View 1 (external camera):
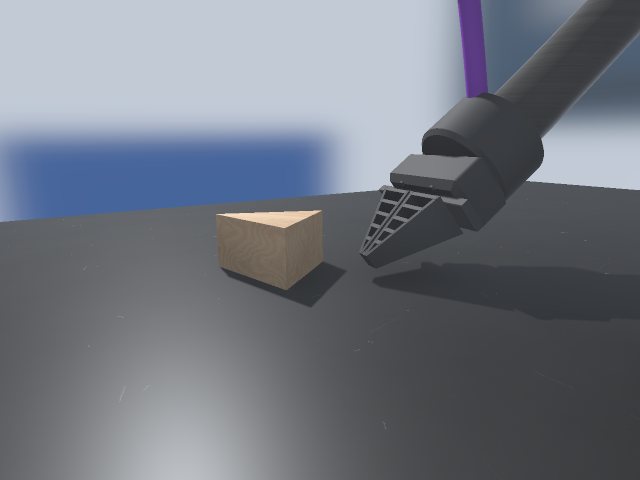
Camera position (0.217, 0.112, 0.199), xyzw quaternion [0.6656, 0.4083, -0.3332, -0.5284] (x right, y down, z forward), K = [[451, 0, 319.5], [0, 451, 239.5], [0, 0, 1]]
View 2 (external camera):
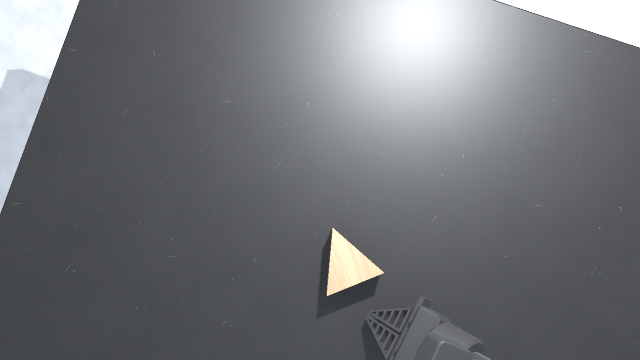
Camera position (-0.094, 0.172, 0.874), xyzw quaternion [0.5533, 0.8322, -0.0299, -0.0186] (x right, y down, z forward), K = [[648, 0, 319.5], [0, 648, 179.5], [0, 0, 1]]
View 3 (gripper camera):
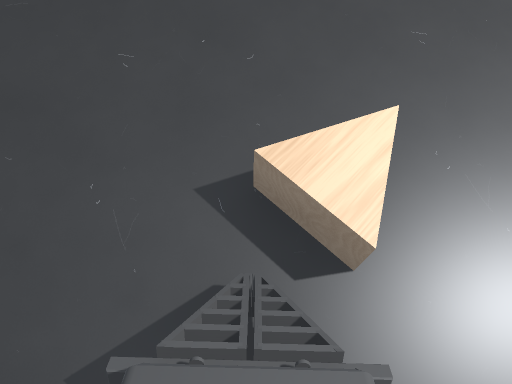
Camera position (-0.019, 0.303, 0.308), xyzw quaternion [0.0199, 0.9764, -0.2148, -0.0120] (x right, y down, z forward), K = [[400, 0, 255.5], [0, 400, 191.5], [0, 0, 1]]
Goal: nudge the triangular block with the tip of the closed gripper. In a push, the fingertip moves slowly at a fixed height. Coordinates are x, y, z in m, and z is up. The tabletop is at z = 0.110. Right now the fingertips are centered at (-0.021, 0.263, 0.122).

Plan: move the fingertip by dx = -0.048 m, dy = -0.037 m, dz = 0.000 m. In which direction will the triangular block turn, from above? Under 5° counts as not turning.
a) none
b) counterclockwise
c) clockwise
b

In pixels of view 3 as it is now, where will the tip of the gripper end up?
(344, 204)

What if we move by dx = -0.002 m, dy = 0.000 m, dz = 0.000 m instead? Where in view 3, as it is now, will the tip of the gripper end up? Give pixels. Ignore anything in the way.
(256, 282)

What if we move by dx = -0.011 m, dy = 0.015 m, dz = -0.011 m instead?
(276, 318)
